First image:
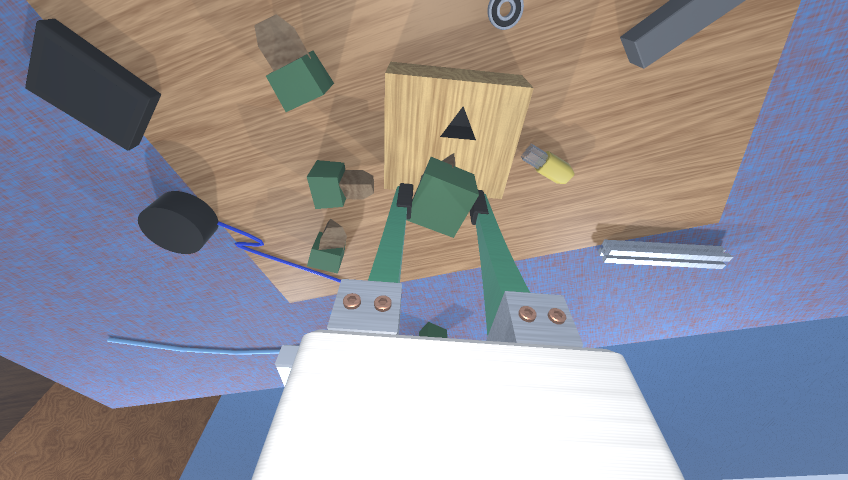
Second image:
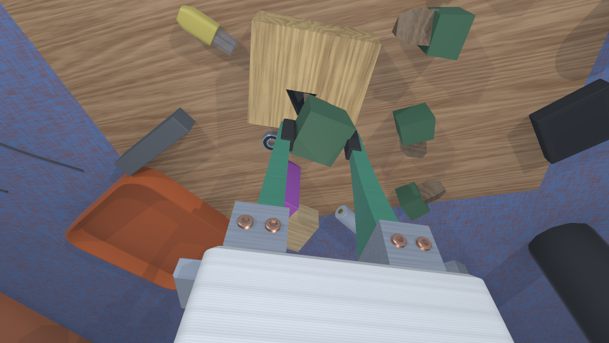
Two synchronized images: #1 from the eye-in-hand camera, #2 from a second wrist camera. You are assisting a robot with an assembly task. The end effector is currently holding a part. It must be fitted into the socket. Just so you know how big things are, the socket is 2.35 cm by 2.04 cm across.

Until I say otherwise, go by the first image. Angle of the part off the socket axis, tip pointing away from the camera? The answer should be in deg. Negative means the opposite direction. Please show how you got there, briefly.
Tip at x=445, y=166
30 mm back along its center line: x=442, y=192
If it were straight, that would be at x=447, y=193
The difference has a component of 1.2 px nearer to the camera
At about 1.68 px/mm, that's 1.2 / 1.68 = 0.7 mm
Its tail end leans asin(0.7 / 30) = 1° that way, so its tip points further from the camera
So: 1
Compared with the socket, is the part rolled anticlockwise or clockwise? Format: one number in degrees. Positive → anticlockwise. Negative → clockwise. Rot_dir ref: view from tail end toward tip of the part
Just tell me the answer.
-16
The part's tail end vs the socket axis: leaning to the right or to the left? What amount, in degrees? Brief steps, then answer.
Tip at x=445, y=166
30 mm back along its center line: x=442, y=192
If it were straight, that would be at x=447, y=193
The difference has a component of 5.0 px to the left
At about 1.96 px/mm, that's 5.0 / 1.96 = 2.6 mm
Its tail end leans asin(2.6 / 30) = 5° that way, so its tip points to the right
So: Left, 5 deg
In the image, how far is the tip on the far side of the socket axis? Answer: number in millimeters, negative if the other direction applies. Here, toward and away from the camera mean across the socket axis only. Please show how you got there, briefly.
The first image: tip at x=445, y=166, socket at x=459, y=128
The second image: tip at x=314, y=102, socket at x=300, y=100
Let g be the gap along the axis, d the offset away from the first image's camera, and s the offset to the right in the first image
s ≈ -11.2 mm
In the first image it looks 18.8 mm out along the axis: 0.36 g + 0.93 d + 0.07 s = 18.8
In the second image it looks 0.7 mm out along the axis: 0.44 g - 0.89 d + 0.15 s = 0.7
Solving: g = 26.9 mm, d = 10.6 mm
So: 10.6
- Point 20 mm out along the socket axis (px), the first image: x=461, y=141
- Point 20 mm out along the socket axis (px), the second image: x=299, y=113
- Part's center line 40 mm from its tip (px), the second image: x=320, y=136
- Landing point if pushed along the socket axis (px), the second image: x=313, y=85
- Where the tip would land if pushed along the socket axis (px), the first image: x=444, y=146
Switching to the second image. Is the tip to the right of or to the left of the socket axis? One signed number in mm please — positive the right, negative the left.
9.8
